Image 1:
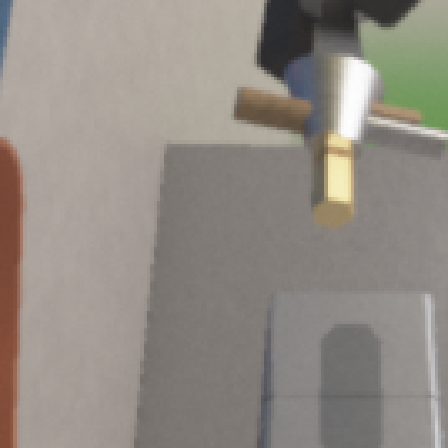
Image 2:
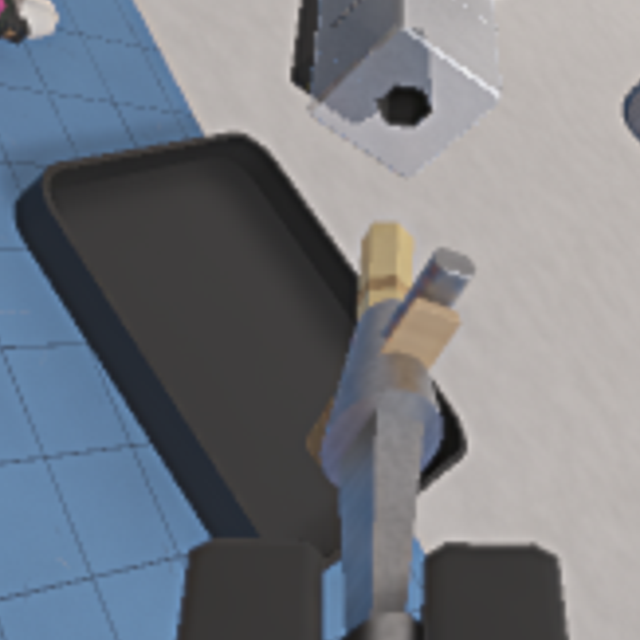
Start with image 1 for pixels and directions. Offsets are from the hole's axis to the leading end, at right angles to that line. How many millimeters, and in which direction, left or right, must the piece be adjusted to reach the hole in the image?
2.1 mm, right
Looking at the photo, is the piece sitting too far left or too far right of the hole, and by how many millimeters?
Too far left, 2.1 mm
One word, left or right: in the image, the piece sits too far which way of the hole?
left
